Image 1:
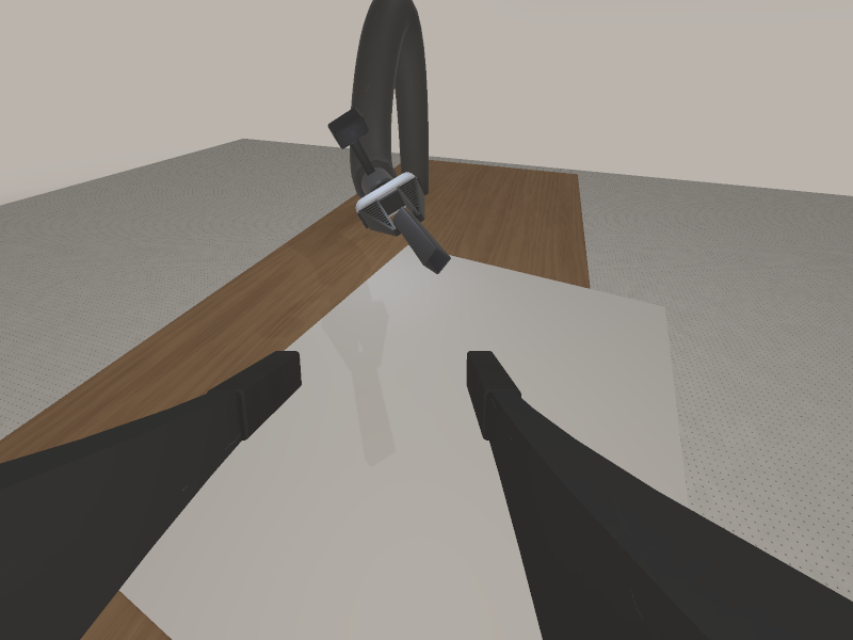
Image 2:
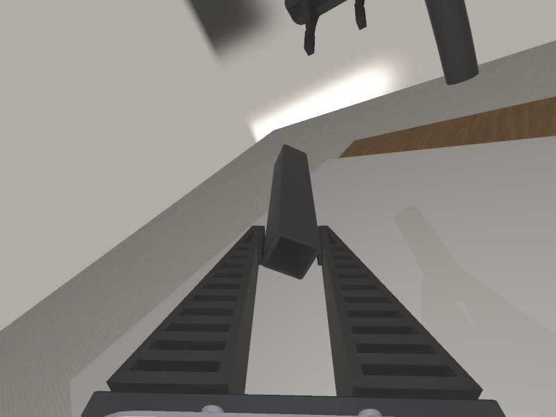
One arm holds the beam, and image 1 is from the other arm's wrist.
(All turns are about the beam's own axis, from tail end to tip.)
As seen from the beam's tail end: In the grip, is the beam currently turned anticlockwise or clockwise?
Clockwise

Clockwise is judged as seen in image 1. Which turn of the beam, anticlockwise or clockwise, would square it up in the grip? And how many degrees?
Clockwise, 25°
